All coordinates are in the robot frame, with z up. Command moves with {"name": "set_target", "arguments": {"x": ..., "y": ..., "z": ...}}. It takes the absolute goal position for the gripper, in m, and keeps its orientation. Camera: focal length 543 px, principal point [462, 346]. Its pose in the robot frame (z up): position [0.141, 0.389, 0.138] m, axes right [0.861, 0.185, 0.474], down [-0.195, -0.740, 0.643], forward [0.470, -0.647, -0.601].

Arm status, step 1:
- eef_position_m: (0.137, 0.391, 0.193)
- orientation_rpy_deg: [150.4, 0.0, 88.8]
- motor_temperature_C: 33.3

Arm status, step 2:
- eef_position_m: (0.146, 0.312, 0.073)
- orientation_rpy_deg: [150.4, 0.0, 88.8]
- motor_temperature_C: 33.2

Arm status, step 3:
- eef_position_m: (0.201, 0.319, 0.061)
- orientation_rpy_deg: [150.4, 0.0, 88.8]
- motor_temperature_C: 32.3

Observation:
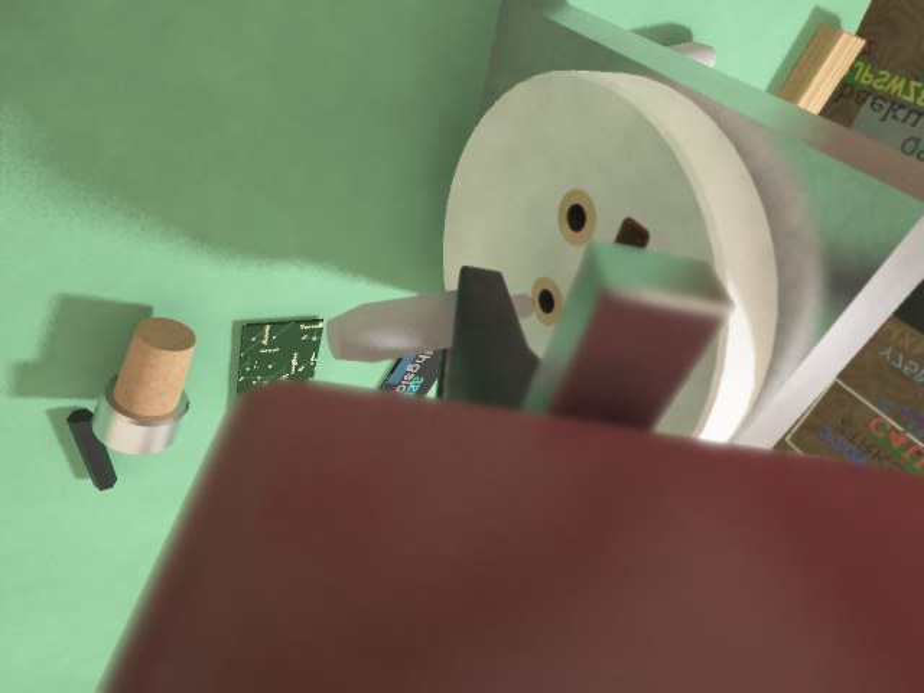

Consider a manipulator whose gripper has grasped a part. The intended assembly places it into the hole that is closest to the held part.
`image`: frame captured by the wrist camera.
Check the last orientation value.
[150.4, 0.0, 88.8]
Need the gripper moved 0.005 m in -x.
{"name": "set_target", "arguments": {"x": 0.196, "y": 0.319, "z": 0.061}}
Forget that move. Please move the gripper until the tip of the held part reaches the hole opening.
{"name": "set_target", "arguments": {"x": 0.206, "y": 0.319, "z": 0.061}}
